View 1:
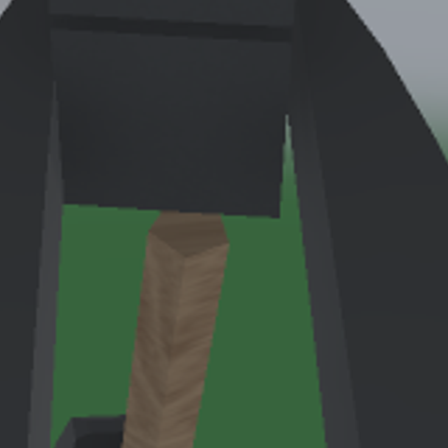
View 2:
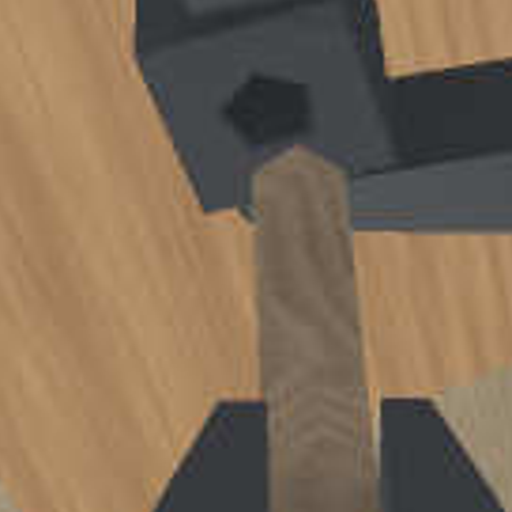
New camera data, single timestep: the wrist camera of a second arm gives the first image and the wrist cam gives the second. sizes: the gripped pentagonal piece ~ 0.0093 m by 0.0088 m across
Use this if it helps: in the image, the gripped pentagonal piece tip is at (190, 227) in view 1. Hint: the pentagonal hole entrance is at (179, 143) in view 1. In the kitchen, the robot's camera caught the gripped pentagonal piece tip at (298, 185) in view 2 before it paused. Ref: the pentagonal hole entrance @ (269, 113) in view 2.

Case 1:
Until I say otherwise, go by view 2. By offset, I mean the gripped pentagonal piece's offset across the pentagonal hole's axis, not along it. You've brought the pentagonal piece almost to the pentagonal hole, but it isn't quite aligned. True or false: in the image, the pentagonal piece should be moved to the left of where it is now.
True
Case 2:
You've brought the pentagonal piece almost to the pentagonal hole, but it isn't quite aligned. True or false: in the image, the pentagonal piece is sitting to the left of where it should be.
False
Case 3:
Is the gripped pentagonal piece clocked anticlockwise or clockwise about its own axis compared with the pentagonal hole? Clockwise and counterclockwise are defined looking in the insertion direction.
clockwise
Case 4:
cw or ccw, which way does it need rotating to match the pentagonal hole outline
ccw
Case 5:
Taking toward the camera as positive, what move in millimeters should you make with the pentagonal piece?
0.8 mm
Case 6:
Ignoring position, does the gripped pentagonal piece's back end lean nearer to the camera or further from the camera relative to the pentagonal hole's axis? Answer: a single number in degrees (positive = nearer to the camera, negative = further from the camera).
6
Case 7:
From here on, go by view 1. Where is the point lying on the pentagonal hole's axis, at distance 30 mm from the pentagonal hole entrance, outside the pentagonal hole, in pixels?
(178, 320)
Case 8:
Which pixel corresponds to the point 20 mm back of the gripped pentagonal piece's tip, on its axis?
(173, 341)
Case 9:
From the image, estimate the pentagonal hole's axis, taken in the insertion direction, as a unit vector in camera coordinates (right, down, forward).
[0.01, -0.82, -0.57]
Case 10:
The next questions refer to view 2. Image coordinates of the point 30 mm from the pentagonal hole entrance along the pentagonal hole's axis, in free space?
(280, 312)
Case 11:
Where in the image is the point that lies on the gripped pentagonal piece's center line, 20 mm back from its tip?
(307, 308)
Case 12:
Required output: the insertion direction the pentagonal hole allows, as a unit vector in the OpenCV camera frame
[-0.07, -0.70, 0.71]
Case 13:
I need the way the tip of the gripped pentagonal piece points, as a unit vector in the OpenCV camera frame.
[-0.07, -0.63, 0.77]
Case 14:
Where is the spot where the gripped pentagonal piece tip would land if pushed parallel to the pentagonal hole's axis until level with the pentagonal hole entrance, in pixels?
(293, 117)
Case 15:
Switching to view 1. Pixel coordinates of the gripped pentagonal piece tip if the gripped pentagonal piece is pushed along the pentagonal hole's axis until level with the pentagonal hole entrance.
(190, 157)
